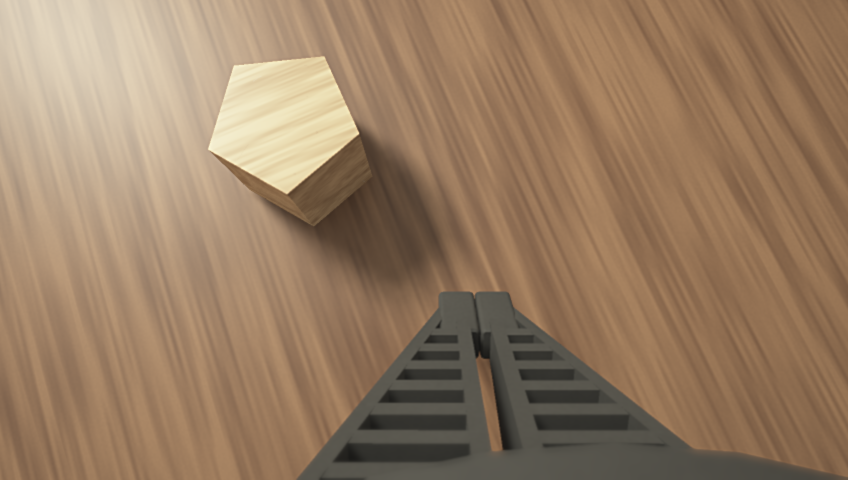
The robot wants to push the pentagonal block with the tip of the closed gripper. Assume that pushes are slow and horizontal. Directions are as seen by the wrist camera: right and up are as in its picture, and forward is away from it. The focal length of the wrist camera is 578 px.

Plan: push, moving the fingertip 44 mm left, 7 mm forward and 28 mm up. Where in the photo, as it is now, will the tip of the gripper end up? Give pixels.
(297, 190)

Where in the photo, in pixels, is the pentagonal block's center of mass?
(297, 143)

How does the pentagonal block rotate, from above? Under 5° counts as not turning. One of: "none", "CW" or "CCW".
CW
